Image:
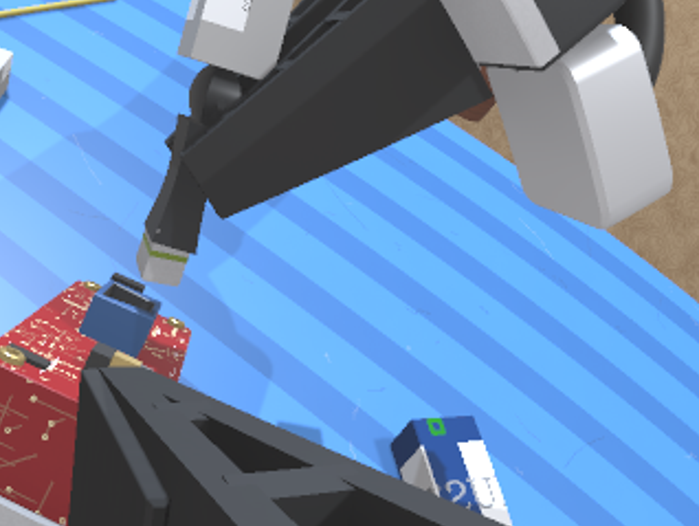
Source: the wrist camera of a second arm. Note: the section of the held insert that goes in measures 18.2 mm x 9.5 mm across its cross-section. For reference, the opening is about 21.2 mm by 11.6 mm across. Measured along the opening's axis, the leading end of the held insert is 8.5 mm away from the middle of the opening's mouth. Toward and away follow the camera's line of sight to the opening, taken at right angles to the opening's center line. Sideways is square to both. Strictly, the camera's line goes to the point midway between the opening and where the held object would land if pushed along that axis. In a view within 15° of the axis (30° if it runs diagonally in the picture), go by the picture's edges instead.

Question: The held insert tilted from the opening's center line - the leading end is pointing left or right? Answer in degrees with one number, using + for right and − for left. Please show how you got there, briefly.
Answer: Leading end at [156, 275]
50 mm back along its center line: [220, 71]
If it were straight, that would be at [235, 77]
The difference has a component of 15.8 px left
At about 4.29 px/mm, that's 15.8 / 4.29 = 3.7 mm
Its back end leans asin(3.7 / 50) = 4° that way, so its leading end points right
Final answer: 4
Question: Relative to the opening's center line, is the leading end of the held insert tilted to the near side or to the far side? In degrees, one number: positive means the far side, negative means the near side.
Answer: 5
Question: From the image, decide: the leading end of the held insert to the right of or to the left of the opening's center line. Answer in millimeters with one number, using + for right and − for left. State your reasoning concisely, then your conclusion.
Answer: Leading end at [156, 275], opening at [130, 297]
Gap along the axis ≈ 8.5 mm
Pushed straight in, it lands at [142, 307]
Its miss has a component of 15.0 px right
Scale that way ≈ 4.08 px/mm
Offset = 15.0 / 4.08 = 3.7 mm
Final answer: 3.7
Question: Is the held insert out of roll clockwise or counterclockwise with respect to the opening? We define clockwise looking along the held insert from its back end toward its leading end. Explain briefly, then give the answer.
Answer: Across its leading end, its midline runs from [138, 270] to [174, 280]
Matched to the opening, that would run from [139, 268] to [174, 281]
So it's rolled about 13° counterclockwise
Final answer: Counterclockwise
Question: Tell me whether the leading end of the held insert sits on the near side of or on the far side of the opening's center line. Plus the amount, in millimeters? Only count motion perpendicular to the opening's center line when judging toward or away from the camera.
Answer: Can't tell exactly from this view: probably between 11.0 mm to the near side and 2.0 mm to the far side. I'd look again from closer, or from another side.
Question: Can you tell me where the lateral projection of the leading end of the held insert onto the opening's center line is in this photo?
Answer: [144, 266]
